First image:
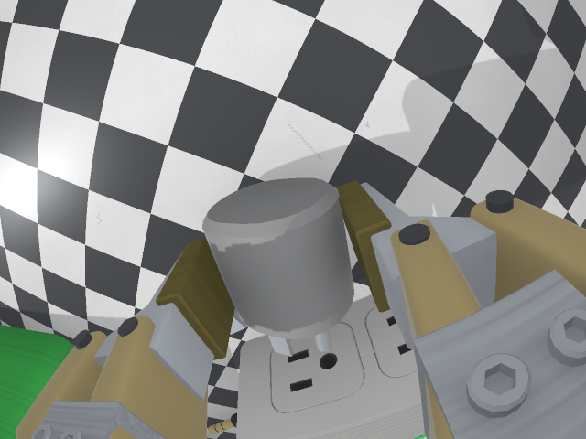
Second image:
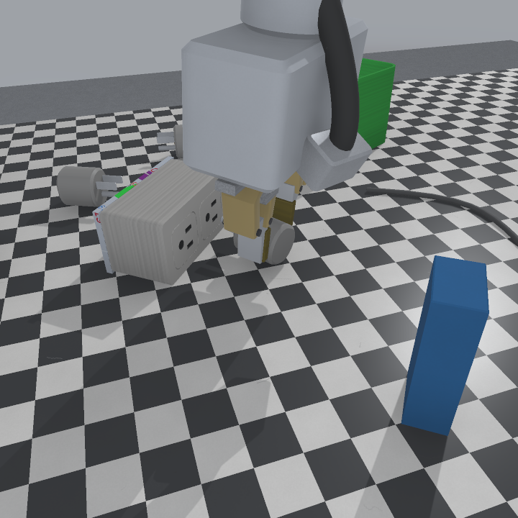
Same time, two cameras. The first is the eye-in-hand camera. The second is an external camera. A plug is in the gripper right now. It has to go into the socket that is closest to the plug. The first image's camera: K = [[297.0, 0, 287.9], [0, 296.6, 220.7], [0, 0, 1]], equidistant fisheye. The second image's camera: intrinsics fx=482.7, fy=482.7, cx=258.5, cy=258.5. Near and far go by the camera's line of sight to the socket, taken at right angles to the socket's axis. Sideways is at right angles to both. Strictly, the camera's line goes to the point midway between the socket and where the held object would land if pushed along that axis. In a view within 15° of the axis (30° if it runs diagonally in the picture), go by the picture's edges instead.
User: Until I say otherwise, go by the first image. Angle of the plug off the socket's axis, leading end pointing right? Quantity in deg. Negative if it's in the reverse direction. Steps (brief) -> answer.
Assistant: Leading end at (308,342)
30 mm back along its center line: (286,267)
If it were straight, that would be at (261,281)
The difference has a component of 28.8 px right
At about 3.86 px/mm, that's 28.8 / 3.86 = 7.5 mm
Its rear end leans asin(7.5 / 30) = 14° that way, so its leading end points left
So: -14
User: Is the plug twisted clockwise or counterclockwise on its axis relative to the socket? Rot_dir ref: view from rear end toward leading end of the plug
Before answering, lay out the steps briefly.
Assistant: Across its leading end, its midline runs from (286,337) to (331,348)
Matched to the socket, that would run from (282,347) to (333,337)
So it's rolled about 32° clockwise
So: Clockwise
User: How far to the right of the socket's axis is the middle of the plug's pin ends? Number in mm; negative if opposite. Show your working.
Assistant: Leading end at (308,342), socket at (312,366)
Gap along the axis ≈ 14.1 mm
Pushed straight in, it lands at (323,362)
Its miss has a component of 10.8 px right
Scale that way ≈ 2.83 px/mm
Offset = 10.8 / 2.83 = 3.8 mm
So: 3.8
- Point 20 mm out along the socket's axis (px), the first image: (287,337)
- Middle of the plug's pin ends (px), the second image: (226,219)
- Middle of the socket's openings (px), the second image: (211,213)
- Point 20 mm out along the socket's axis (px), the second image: (236,218)
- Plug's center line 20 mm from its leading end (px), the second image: (248,229)
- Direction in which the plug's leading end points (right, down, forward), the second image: [-0.82, -0.39, 0.42]
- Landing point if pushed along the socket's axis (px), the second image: (208,216)
